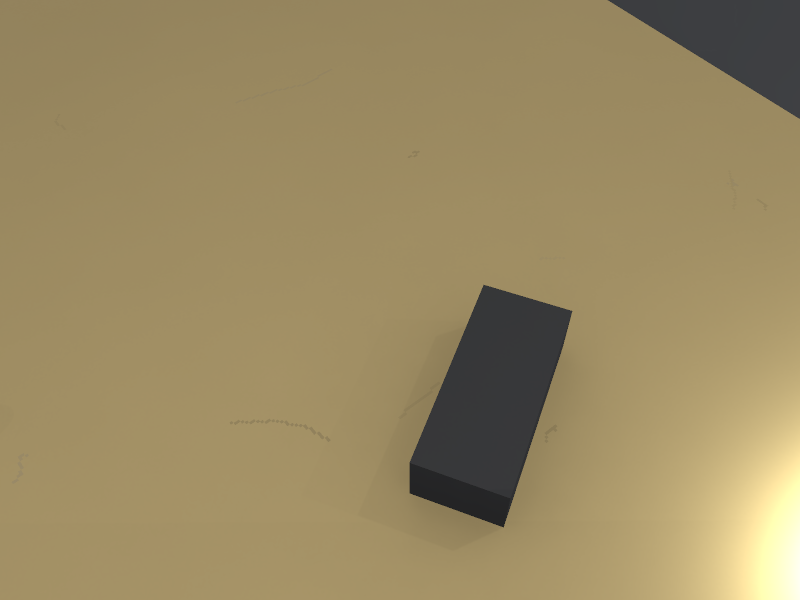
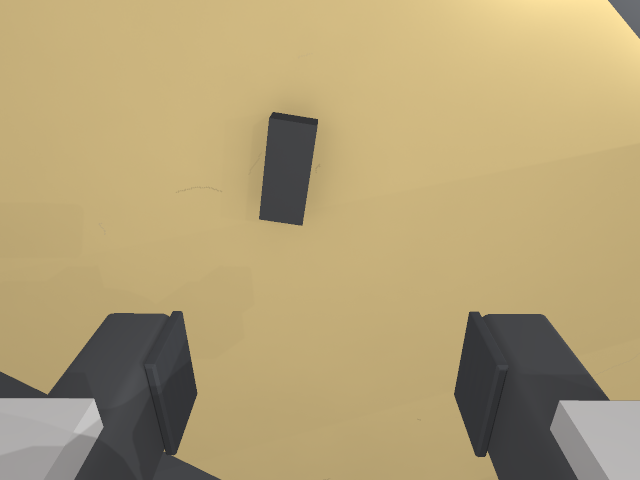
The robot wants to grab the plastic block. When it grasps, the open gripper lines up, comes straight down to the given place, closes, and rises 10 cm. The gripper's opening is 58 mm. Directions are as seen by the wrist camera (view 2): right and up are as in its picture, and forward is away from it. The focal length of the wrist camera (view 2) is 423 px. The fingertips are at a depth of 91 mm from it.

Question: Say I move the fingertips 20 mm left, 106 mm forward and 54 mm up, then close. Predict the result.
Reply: It's held firmly, and lifts cleanly.

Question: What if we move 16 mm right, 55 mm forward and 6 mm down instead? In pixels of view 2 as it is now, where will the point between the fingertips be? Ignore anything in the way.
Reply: (368, 328)

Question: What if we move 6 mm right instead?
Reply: (353, 354)

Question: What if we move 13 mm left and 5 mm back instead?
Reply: (261, 361)

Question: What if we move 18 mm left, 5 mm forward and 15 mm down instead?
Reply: (246, 412)

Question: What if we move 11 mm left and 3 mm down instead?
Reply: (274, 369)

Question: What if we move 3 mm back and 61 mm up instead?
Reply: (326, 66)
